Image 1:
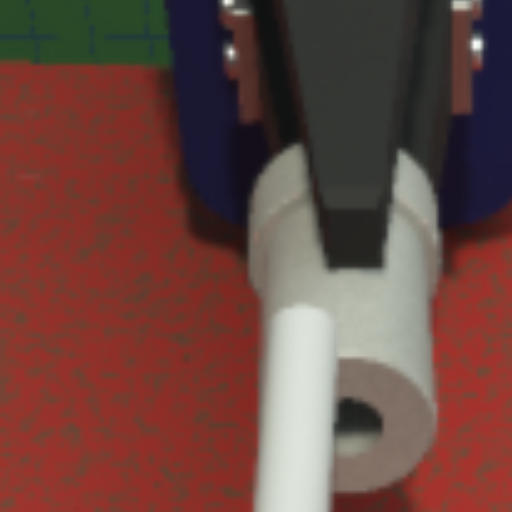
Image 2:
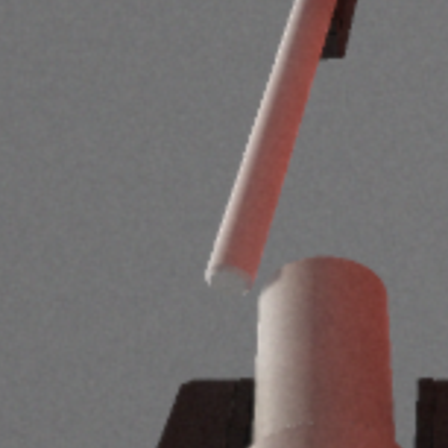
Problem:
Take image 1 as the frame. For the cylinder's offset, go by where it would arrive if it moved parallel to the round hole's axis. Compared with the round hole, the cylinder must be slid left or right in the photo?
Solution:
Right
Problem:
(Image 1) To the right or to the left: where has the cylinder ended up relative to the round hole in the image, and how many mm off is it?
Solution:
To the left, 3.8 mm
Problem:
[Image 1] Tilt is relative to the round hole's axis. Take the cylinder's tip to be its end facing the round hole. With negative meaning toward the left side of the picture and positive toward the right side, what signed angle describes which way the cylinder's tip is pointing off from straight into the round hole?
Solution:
+3°
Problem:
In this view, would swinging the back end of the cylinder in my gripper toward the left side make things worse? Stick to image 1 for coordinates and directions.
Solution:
Yes
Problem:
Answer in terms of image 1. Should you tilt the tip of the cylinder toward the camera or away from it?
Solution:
away
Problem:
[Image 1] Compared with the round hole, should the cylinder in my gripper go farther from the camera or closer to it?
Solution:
It should go farther from the camera.
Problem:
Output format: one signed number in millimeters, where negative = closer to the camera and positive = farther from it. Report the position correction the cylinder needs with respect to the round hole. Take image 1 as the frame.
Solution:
11.4
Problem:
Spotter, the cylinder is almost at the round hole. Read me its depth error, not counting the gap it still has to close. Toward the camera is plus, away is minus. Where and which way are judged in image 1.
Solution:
+11.4 mm
